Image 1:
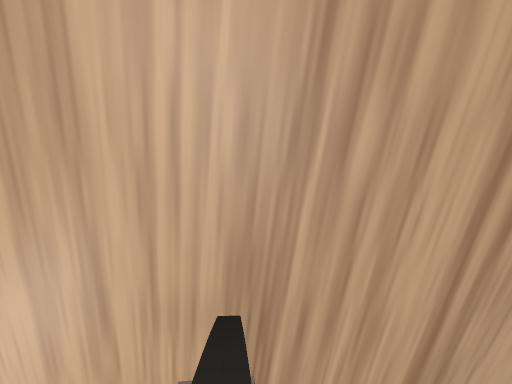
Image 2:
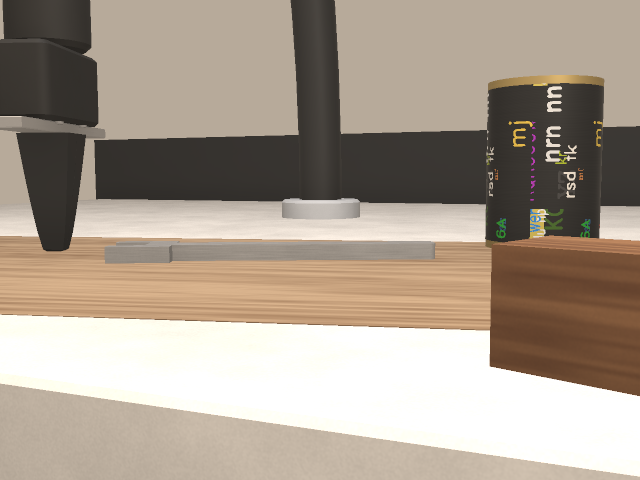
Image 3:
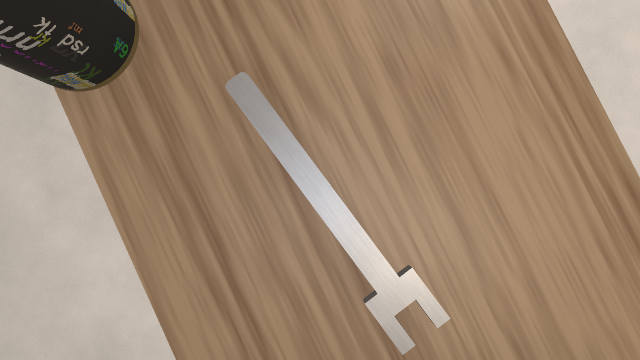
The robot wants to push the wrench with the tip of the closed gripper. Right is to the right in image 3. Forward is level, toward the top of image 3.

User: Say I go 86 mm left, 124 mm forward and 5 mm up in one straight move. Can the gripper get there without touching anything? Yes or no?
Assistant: No
